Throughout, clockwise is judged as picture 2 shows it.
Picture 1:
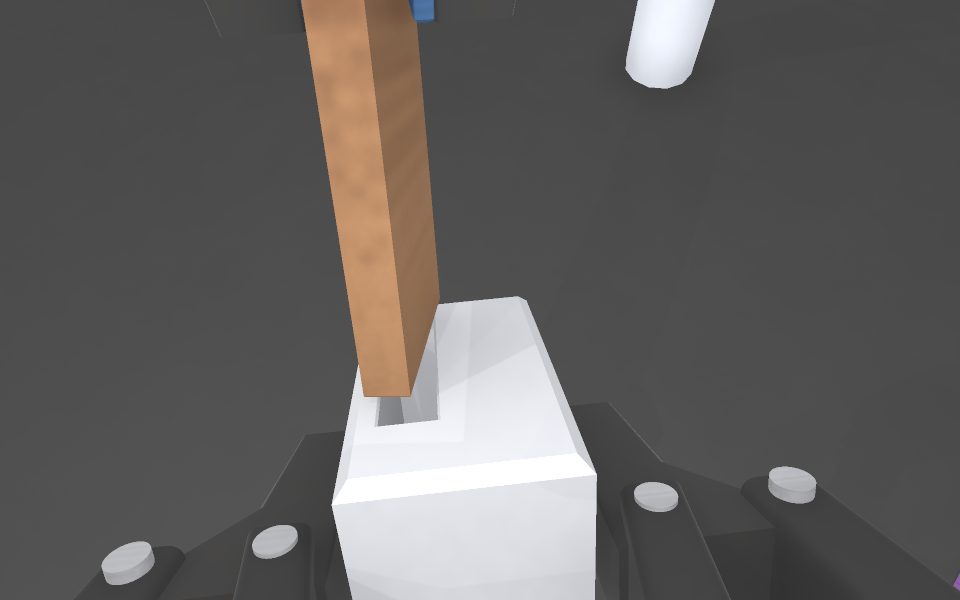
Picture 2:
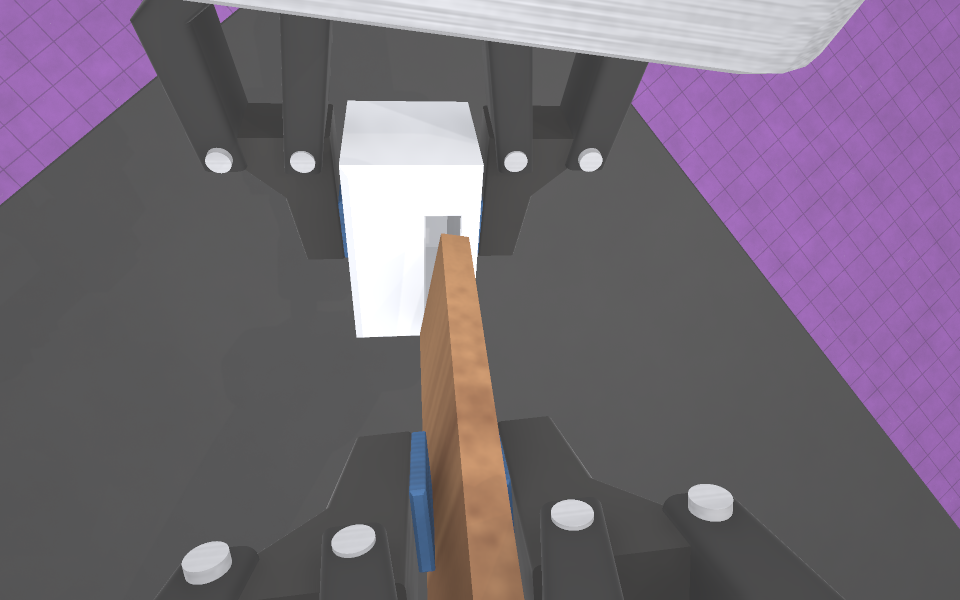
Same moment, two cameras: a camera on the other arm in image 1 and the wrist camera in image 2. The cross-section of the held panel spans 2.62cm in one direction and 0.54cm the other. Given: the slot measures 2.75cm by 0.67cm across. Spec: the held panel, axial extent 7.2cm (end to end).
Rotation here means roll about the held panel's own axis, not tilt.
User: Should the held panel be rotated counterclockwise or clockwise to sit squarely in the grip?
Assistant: Counterclockwise

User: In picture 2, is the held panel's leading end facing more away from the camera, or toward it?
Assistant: Away

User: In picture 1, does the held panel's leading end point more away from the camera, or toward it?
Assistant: Away

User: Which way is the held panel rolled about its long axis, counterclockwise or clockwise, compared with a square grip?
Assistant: Clockwise
